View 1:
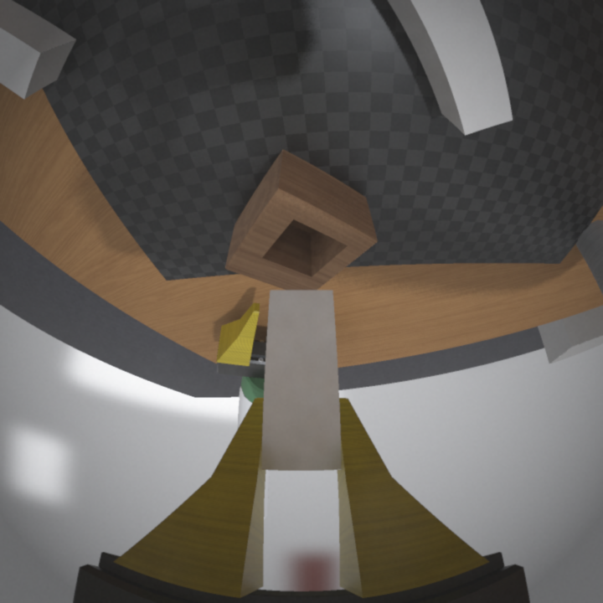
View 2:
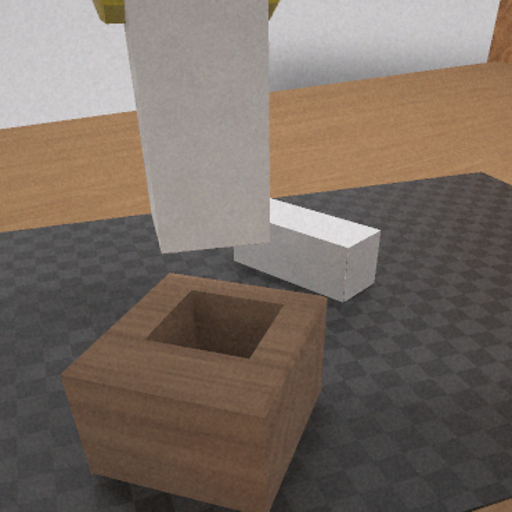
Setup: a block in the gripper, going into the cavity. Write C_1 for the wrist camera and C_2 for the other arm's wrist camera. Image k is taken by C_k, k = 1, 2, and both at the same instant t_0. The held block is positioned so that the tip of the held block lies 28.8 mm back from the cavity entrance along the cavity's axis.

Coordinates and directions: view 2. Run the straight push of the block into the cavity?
Not yet. Roll the block 33° clockwise, as seen from its back end. Shift the block 3.9 mm away from the viewer. Then guide it straight in.
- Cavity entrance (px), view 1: [303, 251]
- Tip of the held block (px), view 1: [301, 305]
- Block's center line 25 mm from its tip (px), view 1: [301, 359]
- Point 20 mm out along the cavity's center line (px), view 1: [303, 284]
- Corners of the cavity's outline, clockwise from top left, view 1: [293, 219], [347, 245], [311, 277], [261, 257]
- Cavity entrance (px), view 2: [217, 321]
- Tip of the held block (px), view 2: [207, 228]
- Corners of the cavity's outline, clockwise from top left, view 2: [191, 290], [284, 304], [249, 358], [144, 339]
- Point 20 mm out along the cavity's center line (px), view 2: [212, 255]
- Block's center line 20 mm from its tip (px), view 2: [200, 140]
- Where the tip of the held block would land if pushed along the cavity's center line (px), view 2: [216, 328]
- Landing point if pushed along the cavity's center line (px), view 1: [301, 256]
